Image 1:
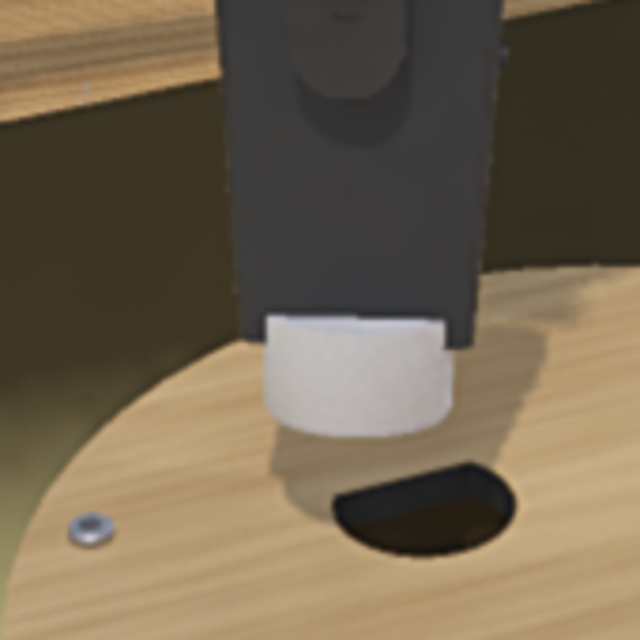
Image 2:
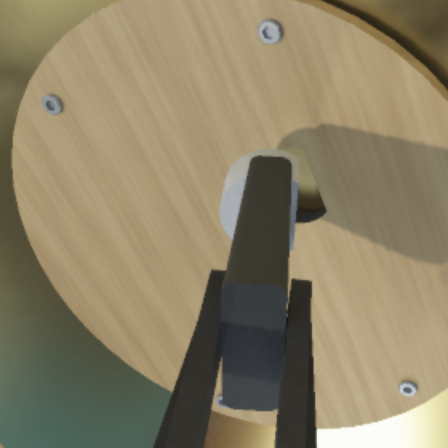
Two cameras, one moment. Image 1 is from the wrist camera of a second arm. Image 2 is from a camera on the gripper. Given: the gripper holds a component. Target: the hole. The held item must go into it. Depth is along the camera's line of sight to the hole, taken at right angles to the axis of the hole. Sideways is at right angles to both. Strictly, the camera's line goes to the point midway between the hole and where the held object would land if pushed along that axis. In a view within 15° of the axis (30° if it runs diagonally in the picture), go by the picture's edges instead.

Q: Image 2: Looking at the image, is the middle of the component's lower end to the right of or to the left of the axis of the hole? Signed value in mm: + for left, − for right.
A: 4.2

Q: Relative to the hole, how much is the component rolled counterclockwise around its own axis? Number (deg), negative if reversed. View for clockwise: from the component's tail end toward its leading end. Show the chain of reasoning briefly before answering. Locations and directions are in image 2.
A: Across its leading end, its midline runs from [236, 184] to [305, 189]
Matched to the hole, that would run from [240, 197] to [303, 176]
So it's rolled about 26° clockwise
Final answer: -26

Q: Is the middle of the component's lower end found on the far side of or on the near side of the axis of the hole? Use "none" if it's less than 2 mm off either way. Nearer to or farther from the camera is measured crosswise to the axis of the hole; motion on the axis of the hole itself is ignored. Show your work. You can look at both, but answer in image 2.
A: Image 2: leading end at [271, 187], hole at [292, 186]
Image 1: leading end at [357, 409], hole at [424, 504]
Let g be the gap along the axis, d the offset away from image 2's camera, and s the offset to the right in image 2
s ≈ -4.2 mm
In image 2 it looks 2.5 mm out along the axis: 0.56 g + 0.83 d + 0.02 s = 2.5
In image 1 it looks 10.3 mm out along the axis: 0.83 g - 0.24 d + 0.5 s = 10.3
Solving: g = 13.3 mm, d = -5.8 mm
Final answer: Near side

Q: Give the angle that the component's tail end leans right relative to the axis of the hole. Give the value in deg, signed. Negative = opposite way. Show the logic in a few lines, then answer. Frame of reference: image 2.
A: Leading end at [271, 187]
50 mm back along its center line: [252, 350]
If it were straight, that would be at [179, 335]
The difference has a component of 70.9 px right
At about 6.08 px/mm, that's 70.9 / 6.08 = 11.7 mm
Its tail end leans asin(11.7 / 50) = 14° that way, so its leading end points left
Final answer: 14

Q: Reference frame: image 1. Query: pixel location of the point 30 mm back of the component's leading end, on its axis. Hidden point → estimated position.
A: [359, 125]

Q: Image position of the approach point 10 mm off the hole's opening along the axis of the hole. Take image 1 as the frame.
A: [423, 428]

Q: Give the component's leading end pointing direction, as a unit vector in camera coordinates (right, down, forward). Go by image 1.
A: [-0.01, 0.89, 0.45]

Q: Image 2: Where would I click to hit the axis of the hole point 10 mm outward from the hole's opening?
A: [280, 207]

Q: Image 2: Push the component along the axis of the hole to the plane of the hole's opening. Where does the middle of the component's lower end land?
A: [288, 159]

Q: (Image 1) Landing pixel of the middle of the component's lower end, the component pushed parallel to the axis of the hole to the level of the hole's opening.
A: [360, 511]
